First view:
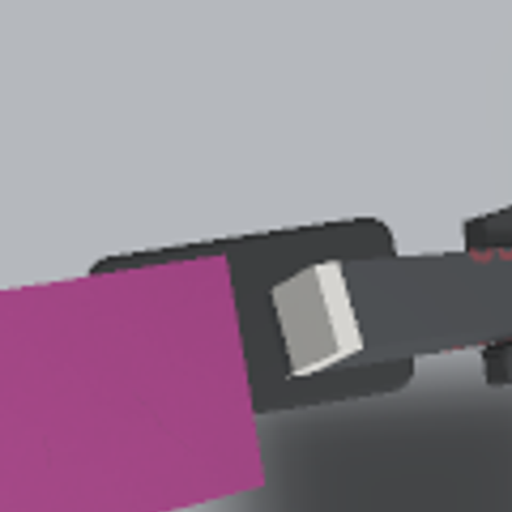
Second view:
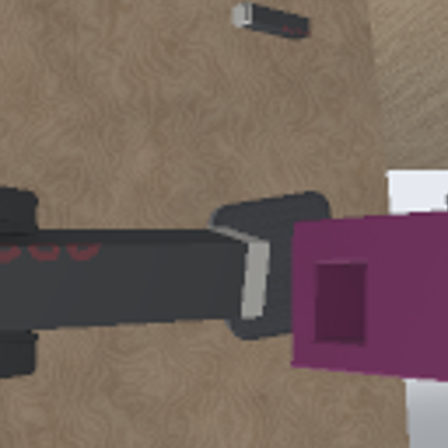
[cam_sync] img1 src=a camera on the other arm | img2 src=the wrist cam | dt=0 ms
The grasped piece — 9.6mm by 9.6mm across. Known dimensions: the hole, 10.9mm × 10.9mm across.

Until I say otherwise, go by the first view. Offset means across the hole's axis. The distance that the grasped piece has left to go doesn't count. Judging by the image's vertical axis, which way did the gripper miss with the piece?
Up

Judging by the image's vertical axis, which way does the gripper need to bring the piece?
Down

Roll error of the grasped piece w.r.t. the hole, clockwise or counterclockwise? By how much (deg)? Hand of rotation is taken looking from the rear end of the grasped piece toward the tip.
Clockwise, 13 deg

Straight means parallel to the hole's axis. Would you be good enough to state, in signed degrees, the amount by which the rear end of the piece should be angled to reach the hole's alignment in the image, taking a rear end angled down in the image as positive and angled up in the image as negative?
-3°

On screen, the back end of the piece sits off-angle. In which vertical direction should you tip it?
Up
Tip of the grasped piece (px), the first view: (300, 321)
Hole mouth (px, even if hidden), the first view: (186, 385)
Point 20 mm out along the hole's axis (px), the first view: (336, 352)
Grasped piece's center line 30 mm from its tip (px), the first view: (488, 298)
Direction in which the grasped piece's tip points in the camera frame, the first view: [-0.86, 0.13, -0.49]
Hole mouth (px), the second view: (337, 302)
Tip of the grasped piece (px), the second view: (244, 271)
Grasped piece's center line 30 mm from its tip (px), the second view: (29, 278)
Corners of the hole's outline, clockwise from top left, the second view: (313, 263), (364, 262), (363, 342), (312, 339)
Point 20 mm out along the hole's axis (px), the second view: (217, 301)
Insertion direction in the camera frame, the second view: [0.86, 0.05, 0.51]
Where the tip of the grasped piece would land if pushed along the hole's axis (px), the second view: (343, 273)
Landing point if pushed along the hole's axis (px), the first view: (172, 347)
